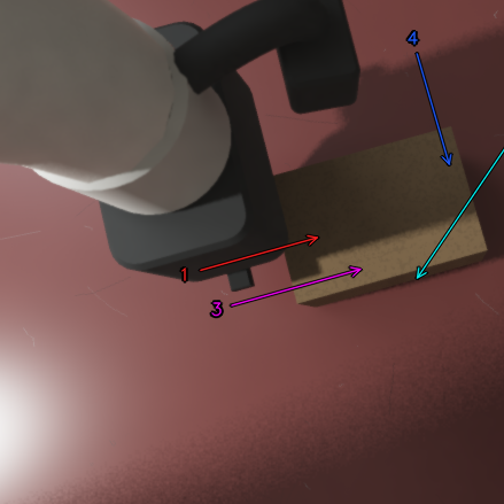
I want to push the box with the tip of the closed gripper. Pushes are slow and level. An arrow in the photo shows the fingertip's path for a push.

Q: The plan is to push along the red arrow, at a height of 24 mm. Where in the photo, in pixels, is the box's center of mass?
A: (379, 221)

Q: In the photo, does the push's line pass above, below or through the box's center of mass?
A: Through it

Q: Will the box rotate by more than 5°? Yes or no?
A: No
